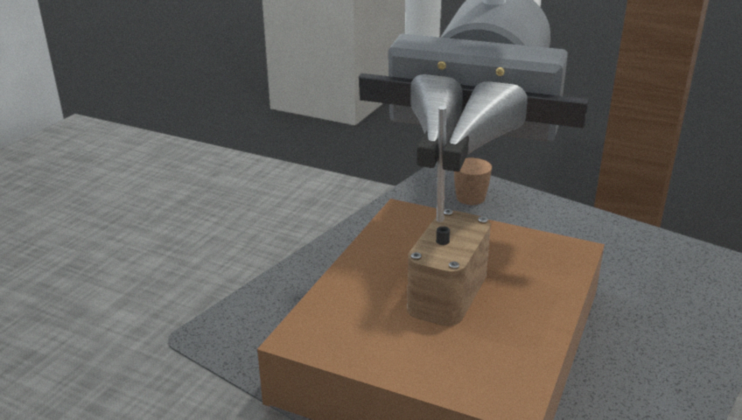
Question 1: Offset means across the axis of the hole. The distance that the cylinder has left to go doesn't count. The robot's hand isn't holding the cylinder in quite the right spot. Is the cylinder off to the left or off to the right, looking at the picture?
It's off to the left.

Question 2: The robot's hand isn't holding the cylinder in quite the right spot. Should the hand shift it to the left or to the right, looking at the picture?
It should shift it to the right.

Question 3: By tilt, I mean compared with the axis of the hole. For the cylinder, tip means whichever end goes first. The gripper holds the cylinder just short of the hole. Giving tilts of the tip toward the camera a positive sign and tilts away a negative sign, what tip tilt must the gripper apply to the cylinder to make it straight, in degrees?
+6°

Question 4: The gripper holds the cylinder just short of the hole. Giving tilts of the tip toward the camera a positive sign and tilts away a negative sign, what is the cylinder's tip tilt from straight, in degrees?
-6°
